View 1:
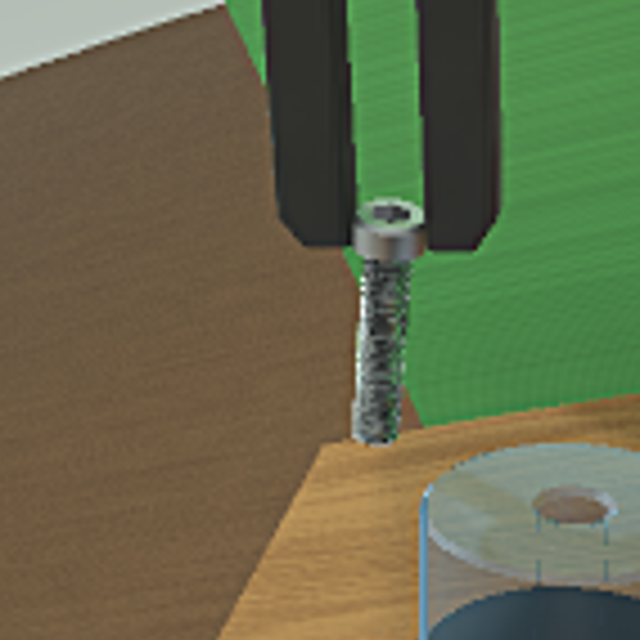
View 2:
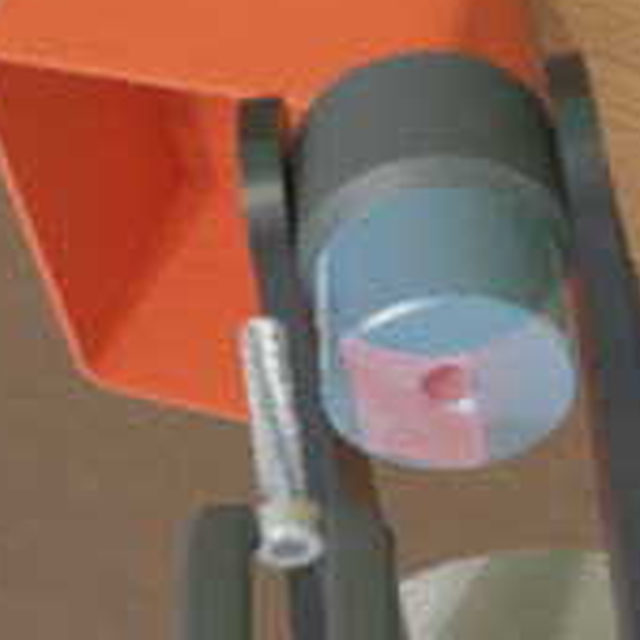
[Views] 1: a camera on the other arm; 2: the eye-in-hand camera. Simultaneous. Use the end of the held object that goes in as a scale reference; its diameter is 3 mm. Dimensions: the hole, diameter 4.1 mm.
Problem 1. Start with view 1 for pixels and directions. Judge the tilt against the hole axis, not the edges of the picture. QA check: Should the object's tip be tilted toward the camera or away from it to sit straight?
The tip should be tilted 8° toward the camera.
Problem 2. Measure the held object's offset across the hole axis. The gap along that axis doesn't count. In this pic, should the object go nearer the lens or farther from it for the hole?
Nearer
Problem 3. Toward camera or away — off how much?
8.8 mm away from the camera.
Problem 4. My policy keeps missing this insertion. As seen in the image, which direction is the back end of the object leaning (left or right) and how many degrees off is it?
Right, 5 degrees
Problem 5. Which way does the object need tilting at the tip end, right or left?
Right
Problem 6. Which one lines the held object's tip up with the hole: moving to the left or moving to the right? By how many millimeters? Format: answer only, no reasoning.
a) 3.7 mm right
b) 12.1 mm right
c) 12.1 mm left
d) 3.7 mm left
b
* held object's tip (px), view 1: (376, 434)
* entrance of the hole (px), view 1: (574, 504)
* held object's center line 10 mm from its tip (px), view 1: (385, 297)
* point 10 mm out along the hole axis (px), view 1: (580, 347)
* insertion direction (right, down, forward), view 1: [0.03, 0.86, 0.51]
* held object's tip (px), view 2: (262, 329)
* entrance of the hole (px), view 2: (451, 389)
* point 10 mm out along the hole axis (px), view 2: (465, 513)
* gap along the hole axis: 0.4 mm
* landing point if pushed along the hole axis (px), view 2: (262, 325)
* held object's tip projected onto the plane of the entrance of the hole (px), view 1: (376, 440)
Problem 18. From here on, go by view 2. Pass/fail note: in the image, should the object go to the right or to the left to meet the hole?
To the right
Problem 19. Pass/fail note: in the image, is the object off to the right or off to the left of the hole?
Off to the left
